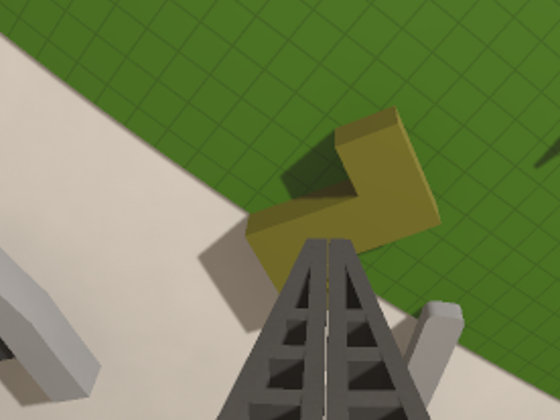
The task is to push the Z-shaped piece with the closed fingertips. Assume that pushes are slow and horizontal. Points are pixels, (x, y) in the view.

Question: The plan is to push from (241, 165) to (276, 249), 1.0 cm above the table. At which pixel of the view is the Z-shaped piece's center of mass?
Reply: (342, 220)

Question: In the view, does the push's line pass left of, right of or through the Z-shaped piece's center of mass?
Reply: Left of it

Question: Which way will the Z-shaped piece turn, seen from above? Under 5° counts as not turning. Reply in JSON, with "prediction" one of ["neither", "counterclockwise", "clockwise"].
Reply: {"prediction": "counterclockwise"}
